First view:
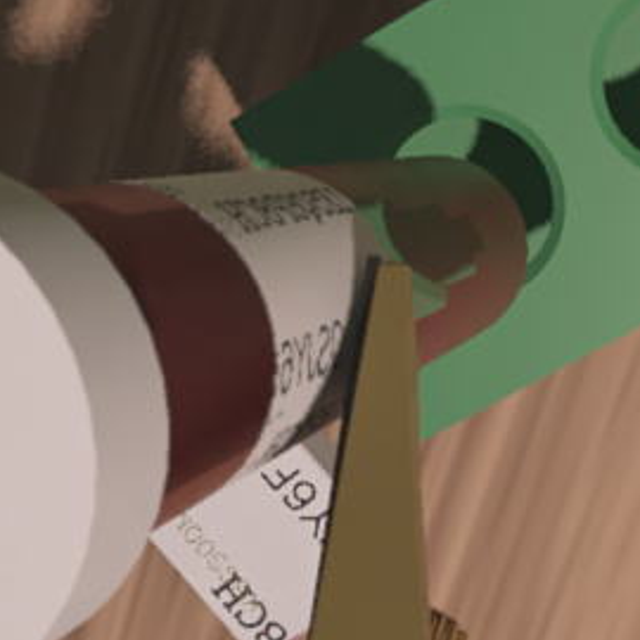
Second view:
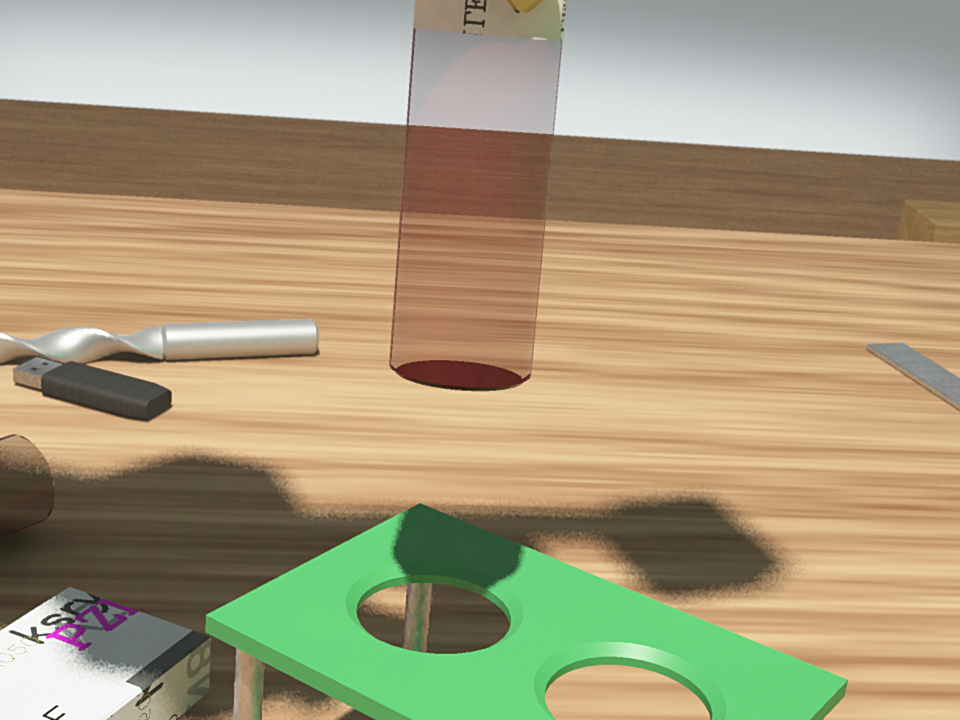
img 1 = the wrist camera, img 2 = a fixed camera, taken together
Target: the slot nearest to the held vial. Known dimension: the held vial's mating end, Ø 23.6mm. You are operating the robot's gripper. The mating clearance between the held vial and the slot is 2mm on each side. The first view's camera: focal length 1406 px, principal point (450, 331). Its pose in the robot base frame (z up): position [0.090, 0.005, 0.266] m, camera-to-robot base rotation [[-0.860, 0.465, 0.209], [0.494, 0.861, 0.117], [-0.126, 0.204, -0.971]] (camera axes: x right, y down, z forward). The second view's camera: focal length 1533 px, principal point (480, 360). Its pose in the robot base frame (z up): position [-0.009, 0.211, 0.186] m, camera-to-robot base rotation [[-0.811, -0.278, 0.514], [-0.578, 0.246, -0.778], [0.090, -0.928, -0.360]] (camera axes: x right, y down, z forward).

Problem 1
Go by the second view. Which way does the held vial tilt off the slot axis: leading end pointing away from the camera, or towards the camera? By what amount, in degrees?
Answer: 8° towards

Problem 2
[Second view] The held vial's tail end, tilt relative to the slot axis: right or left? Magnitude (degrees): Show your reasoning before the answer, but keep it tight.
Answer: Leading end at (459, 375)
50 mm back along its center line: (484, 69)
If it were straight, that would be at (487, 74)
The difference has a component of 2.8 px left
At about 6.4 px/mm, that's 2.8 / 6.4 = 0.4 mm
Its tail end leans asin(0.4 / 50) = 0° that way
=> 0°

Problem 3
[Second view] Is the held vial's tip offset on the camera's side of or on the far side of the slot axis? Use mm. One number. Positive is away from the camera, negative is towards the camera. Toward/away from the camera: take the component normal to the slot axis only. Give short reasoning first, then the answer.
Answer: Leading end at (459, 375), slot at (434, 605)
Gap along the axis ≈ 44.9 mm
Pushed straight in, it lands at (437, 610)
Its miss has a component of 5.0 px towards the camera
Scale that way ≈ 2.9 px/mm
Offset = 5.0 / 2.9 = 1.7 mm
=> -1.7

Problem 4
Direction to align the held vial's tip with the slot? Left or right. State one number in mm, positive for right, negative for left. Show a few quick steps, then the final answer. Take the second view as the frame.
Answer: Leading end at (459, 375), slot at (434, 605)
Gap along the axis ≈ 44.9 mm
Pushed straight in, it lands at (437, 610)
Its miss has a component of 3.6 px right
Scale that way ≈ 5.66 px/mm
Offset = 3.6 / 5.66 = 0.6 mm
=> -0.6
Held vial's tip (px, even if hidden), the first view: (438, 249)
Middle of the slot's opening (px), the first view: (465, 205)
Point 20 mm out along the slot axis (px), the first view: (448, 222)
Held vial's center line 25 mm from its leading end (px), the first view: (376, 269)
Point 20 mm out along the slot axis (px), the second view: (443, 504)
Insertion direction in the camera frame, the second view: [-0.09, 0.93, 0.36]
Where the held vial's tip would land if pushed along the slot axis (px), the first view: (476, 207)
